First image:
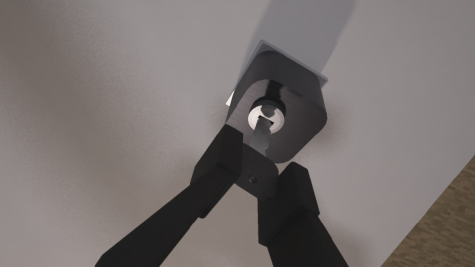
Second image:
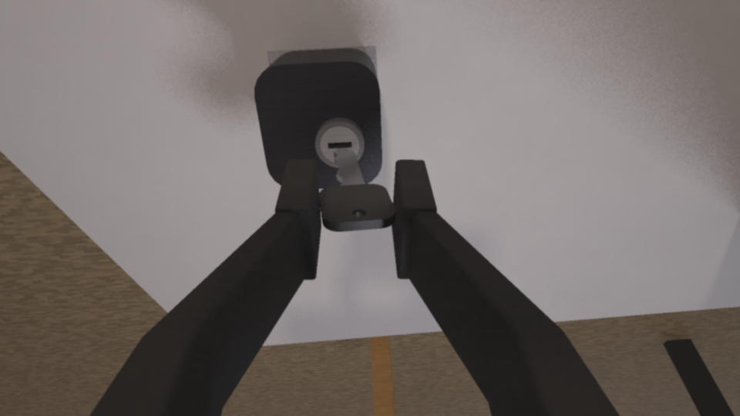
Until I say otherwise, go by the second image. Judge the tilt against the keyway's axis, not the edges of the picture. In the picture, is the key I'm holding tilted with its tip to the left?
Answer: Yes

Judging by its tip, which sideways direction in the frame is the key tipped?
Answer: Left

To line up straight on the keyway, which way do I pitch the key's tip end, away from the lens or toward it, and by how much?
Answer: Away from the lens, 3°

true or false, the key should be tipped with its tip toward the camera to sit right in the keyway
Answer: false

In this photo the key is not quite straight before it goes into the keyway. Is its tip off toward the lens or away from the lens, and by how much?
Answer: Toward the lens, 3°

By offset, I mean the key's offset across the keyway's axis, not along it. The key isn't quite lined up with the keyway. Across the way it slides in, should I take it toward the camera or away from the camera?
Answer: toward

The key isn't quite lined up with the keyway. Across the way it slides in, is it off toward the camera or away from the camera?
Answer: away

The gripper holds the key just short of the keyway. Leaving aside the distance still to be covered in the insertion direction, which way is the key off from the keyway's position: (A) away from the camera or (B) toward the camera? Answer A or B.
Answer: A

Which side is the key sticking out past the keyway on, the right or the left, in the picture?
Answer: right
